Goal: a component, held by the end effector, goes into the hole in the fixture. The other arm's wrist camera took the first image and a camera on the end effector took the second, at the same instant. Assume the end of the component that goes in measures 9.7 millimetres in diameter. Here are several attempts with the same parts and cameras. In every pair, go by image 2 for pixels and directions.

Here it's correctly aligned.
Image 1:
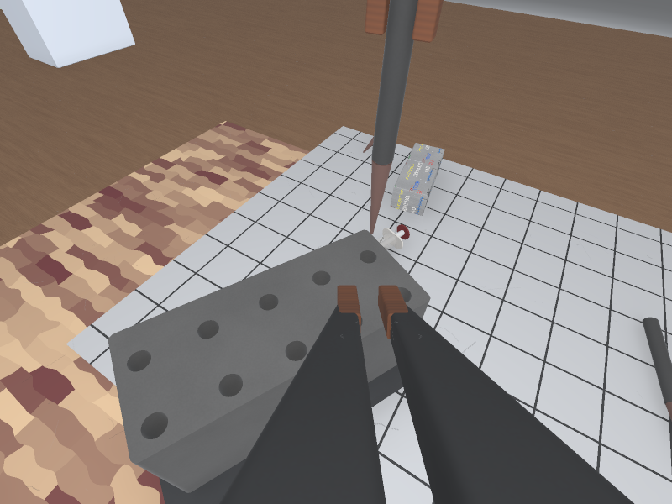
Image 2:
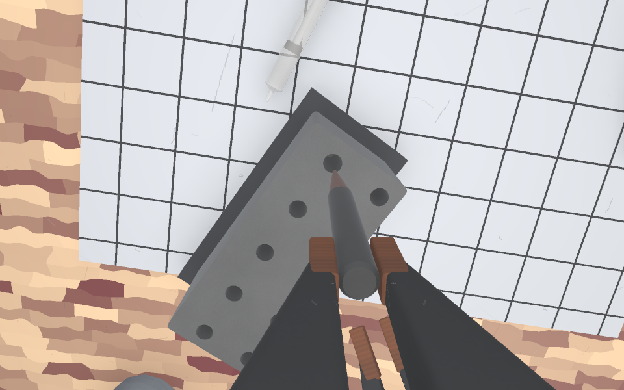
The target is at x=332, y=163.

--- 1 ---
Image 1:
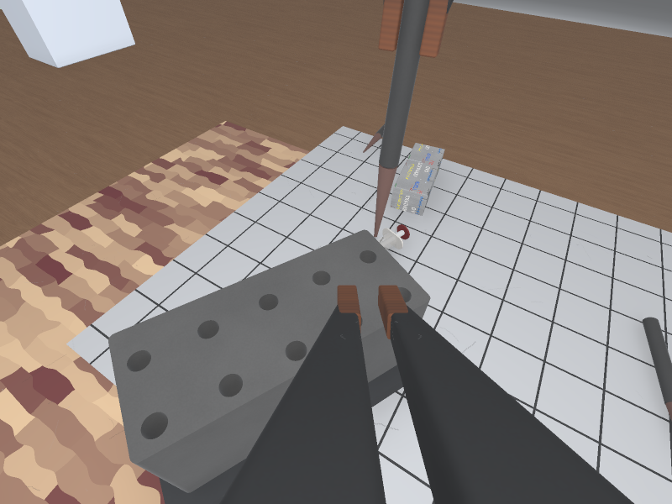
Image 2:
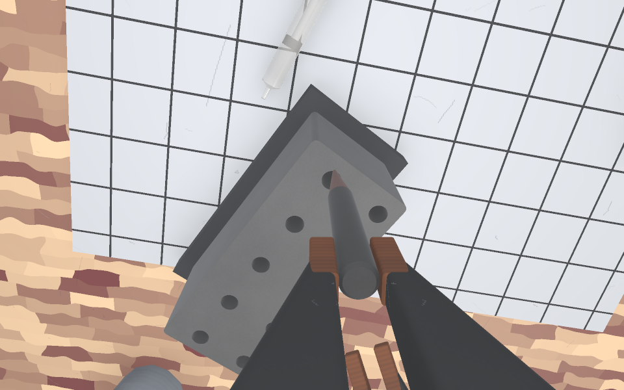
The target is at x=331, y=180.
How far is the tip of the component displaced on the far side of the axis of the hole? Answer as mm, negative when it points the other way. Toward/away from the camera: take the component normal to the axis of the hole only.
-8.3
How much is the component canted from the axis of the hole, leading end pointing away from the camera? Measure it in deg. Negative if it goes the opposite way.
+6

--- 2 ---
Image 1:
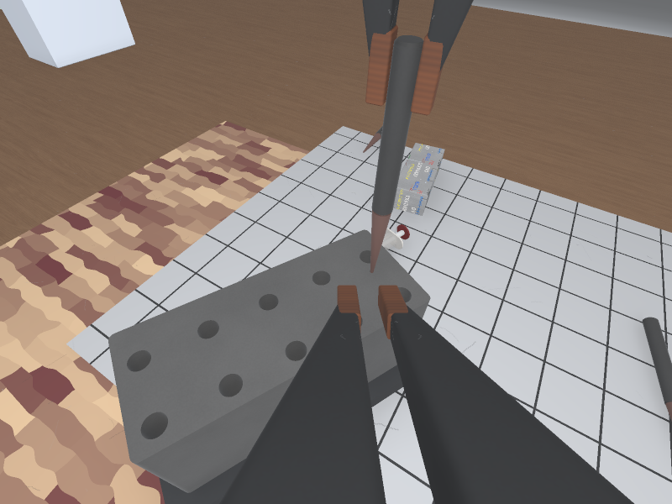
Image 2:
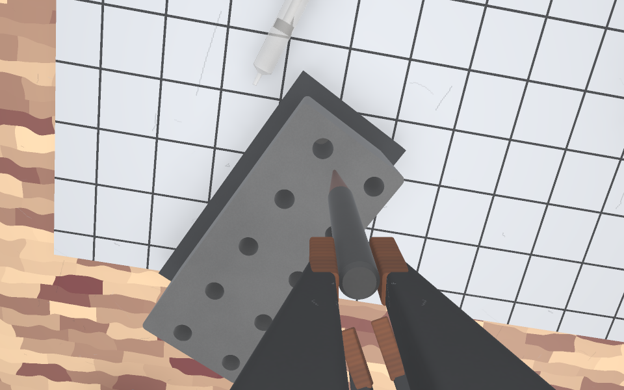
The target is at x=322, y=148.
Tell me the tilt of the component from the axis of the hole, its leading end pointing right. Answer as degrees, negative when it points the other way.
0
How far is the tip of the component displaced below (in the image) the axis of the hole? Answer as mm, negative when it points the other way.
+11.5
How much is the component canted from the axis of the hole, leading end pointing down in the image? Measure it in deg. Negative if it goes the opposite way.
0

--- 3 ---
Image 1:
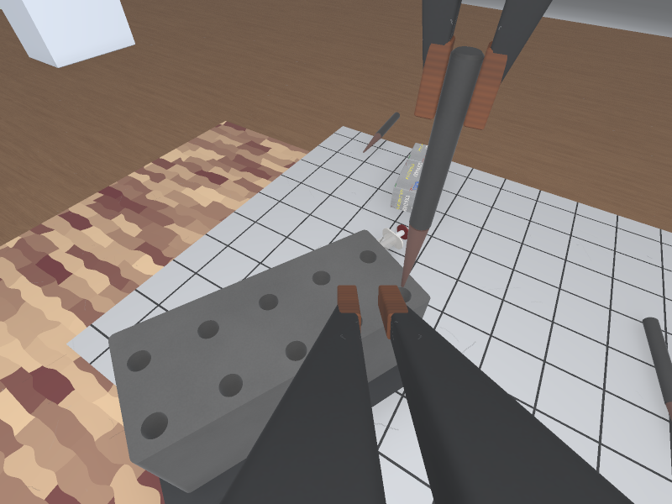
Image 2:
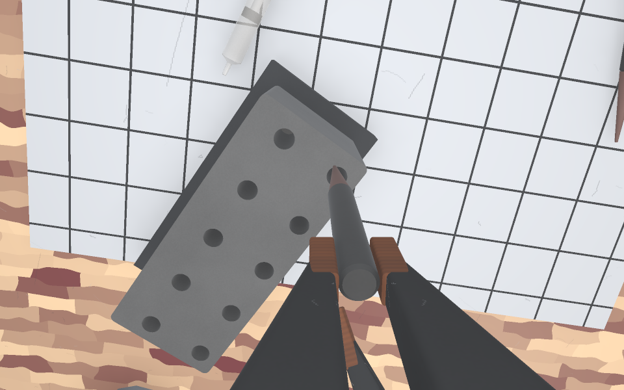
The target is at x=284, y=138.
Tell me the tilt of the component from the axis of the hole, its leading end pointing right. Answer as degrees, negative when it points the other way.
0
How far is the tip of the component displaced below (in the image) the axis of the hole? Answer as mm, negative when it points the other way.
+14.1
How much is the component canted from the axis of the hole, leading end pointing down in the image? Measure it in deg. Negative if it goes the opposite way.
0

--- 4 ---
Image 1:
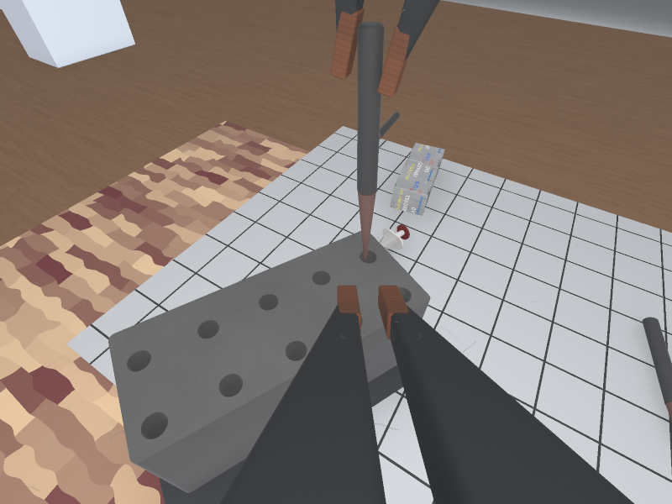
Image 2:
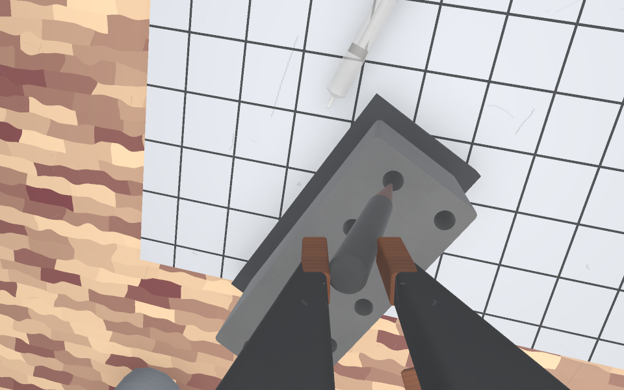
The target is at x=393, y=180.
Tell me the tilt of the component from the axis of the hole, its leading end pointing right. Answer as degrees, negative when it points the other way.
+6
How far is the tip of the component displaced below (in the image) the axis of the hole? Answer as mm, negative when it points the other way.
+2.2
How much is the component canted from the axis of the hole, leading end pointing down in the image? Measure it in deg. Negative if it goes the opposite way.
+4

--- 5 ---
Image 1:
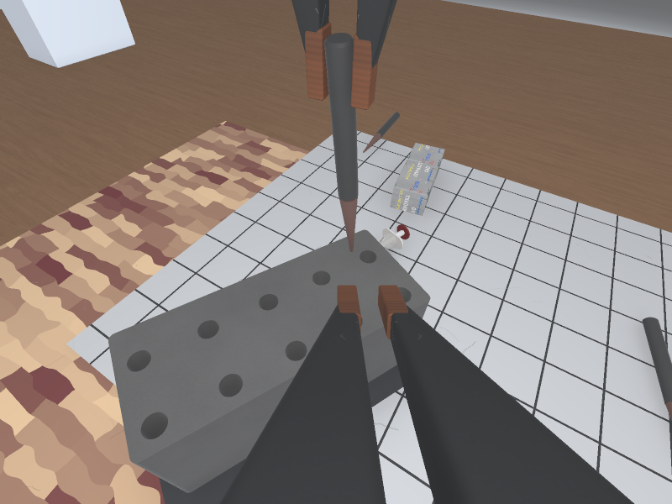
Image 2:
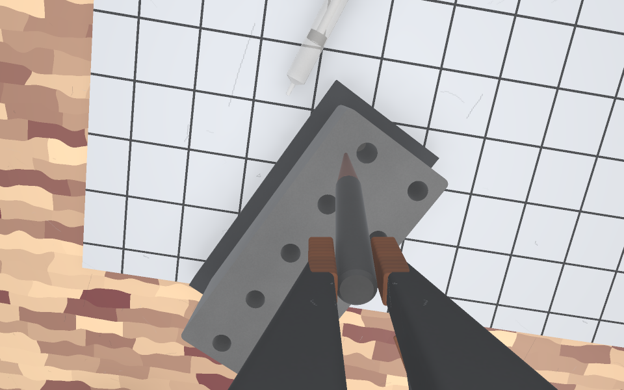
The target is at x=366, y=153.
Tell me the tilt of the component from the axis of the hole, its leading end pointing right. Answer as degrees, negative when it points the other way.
+3
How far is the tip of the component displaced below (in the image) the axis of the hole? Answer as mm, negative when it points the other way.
+0.6
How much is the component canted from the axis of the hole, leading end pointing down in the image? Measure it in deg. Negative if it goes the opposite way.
-8
